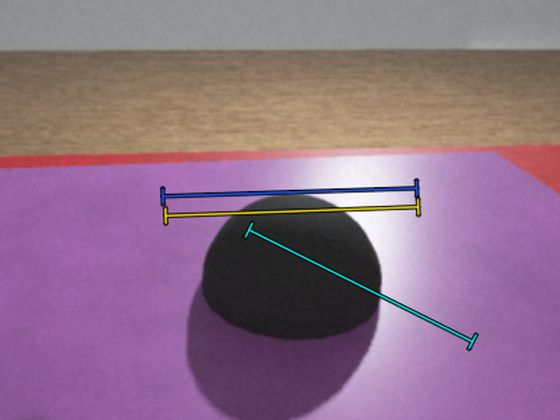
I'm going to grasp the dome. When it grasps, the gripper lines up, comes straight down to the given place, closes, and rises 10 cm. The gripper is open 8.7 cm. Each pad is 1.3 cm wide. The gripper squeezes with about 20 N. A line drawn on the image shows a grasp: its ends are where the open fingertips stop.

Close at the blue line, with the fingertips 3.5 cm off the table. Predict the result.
The fingers miss it, and close on air.
